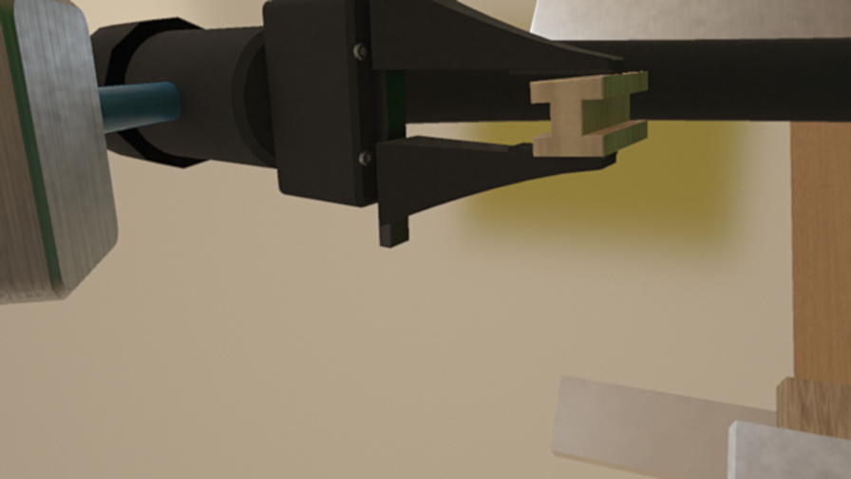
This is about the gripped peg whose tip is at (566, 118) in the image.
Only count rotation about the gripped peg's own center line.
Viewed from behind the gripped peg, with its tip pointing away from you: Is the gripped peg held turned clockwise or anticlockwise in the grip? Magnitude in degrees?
4.9° clockwise

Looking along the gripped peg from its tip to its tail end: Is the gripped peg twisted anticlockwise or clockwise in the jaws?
Anticlockwise

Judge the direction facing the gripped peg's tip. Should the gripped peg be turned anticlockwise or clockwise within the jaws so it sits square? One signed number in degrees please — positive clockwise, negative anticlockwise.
4.9

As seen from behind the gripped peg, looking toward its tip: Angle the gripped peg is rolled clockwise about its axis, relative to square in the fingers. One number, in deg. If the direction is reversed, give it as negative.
4.9
